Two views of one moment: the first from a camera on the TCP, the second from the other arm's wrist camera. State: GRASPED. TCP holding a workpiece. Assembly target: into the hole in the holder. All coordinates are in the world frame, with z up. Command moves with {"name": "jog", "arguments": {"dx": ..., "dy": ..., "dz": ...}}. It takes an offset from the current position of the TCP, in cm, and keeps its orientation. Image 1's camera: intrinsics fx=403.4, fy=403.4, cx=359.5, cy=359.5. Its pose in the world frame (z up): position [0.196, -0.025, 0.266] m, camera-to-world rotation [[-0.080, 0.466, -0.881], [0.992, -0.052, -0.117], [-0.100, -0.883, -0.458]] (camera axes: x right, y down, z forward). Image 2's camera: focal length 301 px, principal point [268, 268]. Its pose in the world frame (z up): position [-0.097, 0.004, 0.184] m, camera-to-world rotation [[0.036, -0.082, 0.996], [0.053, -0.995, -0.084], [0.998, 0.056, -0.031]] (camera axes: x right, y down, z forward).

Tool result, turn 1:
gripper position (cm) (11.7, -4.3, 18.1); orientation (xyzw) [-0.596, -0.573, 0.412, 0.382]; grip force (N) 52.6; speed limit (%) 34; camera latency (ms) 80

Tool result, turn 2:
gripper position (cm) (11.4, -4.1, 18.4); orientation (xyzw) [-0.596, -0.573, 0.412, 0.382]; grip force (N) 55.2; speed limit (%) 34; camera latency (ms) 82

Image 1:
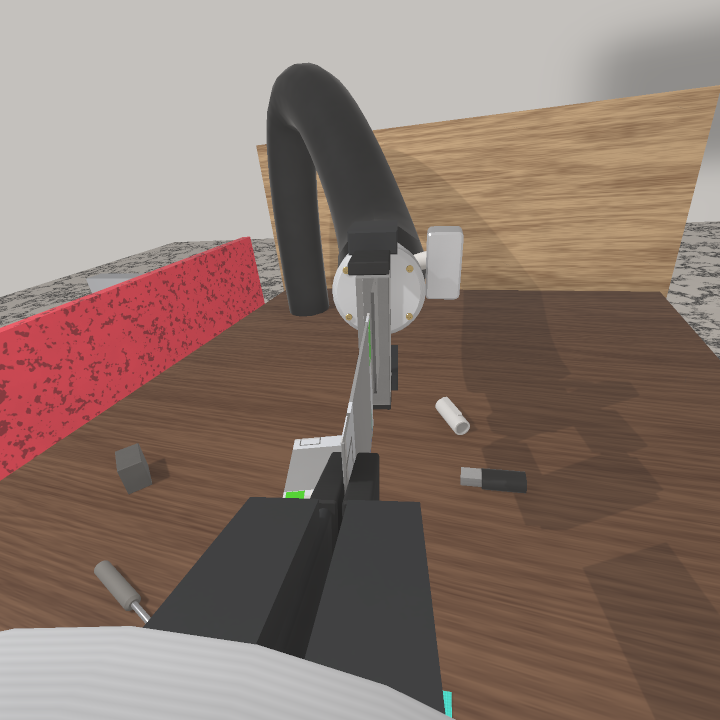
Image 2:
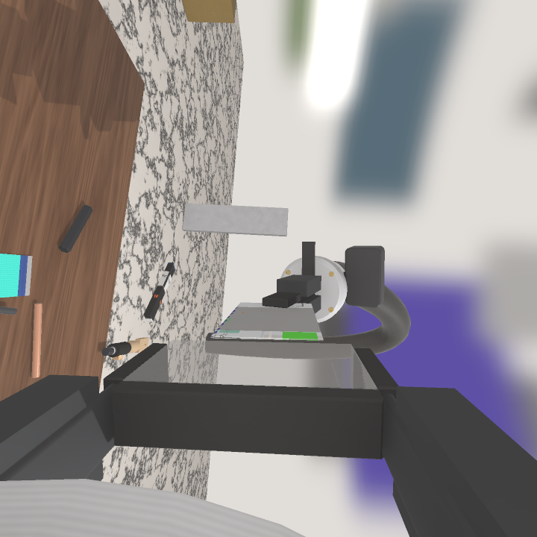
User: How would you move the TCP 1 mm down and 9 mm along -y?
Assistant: {"name": "jog", "arguments": {"dx": 0.0, "dy": -0.9, "dz": -0.1}}
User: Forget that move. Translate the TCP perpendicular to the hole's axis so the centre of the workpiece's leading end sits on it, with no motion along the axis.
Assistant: {"name": "jog", "arguments": {"dx": 0.0, "dy": 0.0, "dz": 0.0}}
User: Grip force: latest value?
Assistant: 55.2 N
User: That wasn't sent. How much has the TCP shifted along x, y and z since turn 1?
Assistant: (-0.3, 0.2, 0.3)
